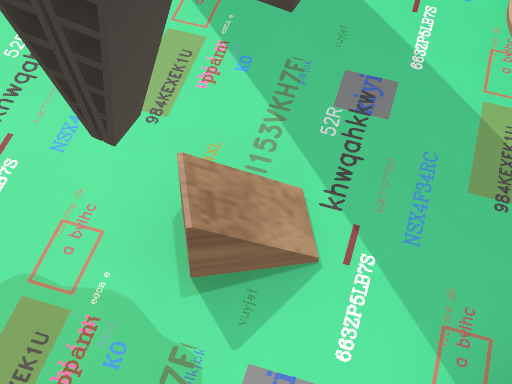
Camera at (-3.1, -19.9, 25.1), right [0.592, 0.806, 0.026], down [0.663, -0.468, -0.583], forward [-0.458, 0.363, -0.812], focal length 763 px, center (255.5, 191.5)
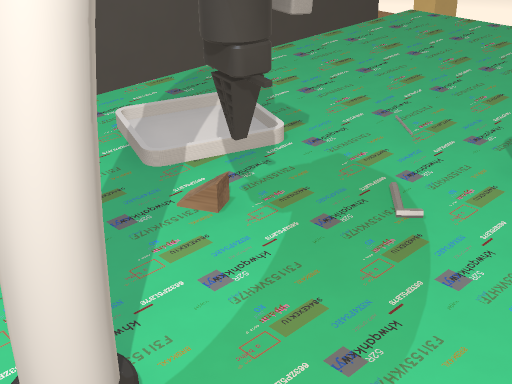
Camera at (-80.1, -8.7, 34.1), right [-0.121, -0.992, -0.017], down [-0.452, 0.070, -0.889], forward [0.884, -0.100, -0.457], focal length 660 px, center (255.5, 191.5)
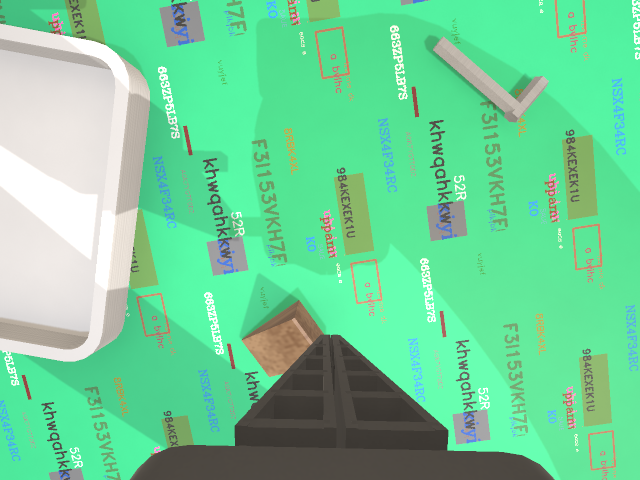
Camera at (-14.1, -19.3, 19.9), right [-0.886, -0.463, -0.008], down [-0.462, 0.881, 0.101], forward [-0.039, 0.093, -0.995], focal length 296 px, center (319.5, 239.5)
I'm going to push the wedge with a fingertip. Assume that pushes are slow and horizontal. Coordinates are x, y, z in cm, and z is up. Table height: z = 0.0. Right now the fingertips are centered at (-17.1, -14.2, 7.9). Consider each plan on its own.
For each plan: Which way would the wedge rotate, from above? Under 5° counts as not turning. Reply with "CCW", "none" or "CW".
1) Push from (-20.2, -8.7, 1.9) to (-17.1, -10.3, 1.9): none
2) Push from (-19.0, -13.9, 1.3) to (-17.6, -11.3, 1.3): CW
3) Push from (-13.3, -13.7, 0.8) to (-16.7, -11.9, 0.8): CW
